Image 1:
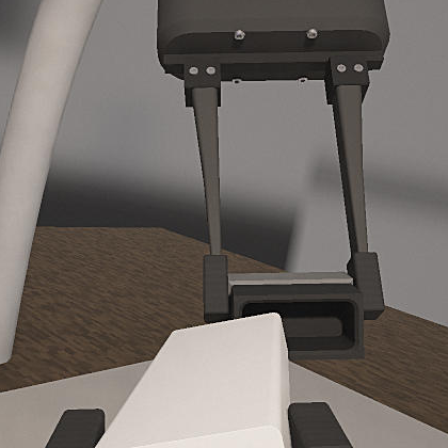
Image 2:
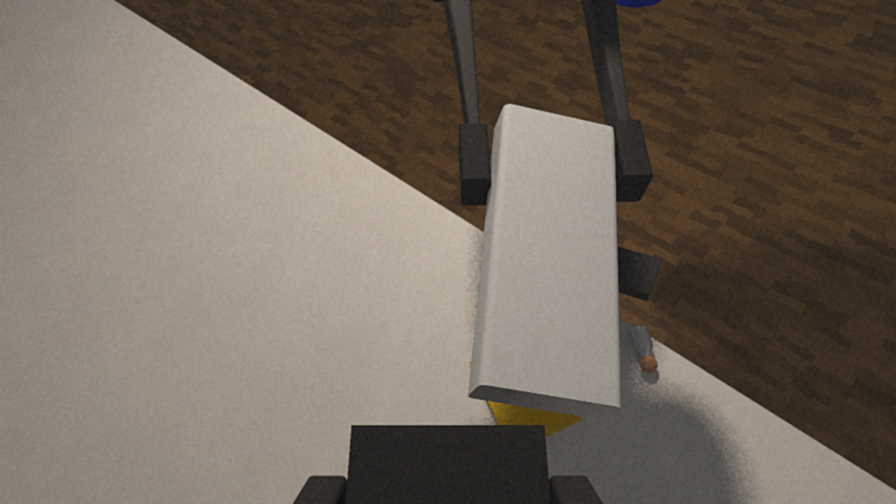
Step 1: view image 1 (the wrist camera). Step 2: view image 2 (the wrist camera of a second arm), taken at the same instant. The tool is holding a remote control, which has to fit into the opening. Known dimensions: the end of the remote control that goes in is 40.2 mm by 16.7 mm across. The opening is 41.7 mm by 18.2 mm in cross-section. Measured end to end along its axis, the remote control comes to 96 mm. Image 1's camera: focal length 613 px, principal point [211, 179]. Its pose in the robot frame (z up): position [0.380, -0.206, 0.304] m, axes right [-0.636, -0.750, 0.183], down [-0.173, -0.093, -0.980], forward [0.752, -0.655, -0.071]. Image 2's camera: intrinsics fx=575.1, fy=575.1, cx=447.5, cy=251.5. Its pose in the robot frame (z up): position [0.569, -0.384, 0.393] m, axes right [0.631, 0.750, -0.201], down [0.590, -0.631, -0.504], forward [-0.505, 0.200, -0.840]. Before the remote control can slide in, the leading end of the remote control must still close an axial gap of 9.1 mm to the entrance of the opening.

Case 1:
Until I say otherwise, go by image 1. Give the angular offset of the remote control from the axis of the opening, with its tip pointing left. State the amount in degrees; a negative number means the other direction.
-6
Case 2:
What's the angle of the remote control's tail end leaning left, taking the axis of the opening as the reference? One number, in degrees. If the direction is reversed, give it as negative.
6
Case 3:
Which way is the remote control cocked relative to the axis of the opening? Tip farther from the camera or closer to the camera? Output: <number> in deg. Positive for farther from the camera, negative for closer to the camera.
2
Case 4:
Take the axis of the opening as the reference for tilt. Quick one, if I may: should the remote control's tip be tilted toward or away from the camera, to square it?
Toward
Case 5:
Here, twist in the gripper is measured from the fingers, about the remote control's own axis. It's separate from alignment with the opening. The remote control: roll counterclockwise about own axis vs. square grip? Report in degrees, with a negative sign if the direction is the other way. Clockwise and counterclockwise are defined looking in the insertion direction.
11
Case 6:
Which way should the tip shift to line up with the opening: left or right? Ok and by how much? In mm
Right, 26 mm
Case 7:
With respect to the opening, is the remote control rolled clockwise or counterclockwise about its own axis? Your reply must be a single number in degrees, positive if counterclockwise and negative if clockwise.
11
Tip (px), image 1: [228, 344]
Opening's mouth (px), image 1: [299, 327]
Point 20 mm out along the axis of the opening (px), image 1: [307, 342]
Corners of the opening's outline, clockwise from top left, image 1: [242, 303], [355, 301], [355, 351], [242, 353]
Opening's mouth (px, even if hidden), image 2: [447, 434]
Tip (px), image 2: [542, 402]
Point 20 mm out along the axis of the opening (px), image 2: [447, 360]
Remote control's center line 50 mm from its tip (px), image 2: [548, 245]
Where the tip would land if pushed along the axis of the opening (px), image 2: [545, 436]
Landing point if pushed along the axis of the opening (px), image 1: [227, 337]
